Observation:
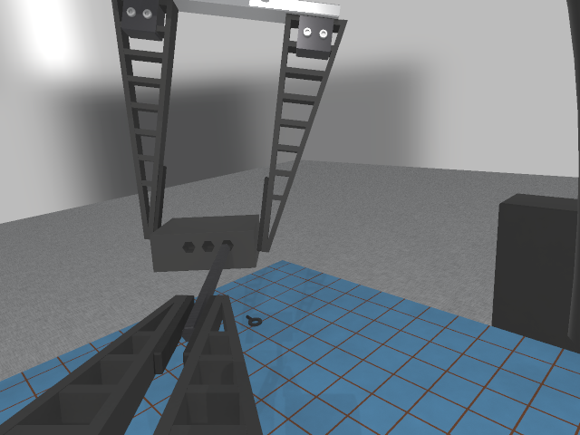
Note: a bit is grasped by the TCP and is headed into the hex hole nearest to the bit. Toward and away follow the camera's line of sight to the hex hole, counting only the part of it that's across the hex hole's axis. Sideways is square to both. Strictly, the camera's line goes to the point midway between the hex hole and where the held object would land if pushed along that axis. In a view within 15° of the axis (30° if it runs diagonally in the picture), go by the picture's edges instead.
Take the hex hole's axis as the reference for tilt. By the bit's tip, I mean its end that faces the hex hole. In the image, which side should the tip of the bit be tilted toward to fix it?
Right
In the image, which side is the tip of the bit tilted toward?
Left
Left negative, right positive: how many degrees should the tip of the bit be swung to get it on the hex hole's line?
2°
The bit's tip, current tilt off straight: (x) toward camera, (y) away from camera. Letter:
x
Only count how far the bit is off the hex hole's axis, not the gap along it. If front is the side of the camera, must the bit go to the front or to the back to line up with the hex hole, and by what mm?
To the front, 1.1 mm.
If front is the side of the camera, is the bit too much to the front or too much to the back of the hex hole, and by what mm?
Too much to the back, 1.1 mm.
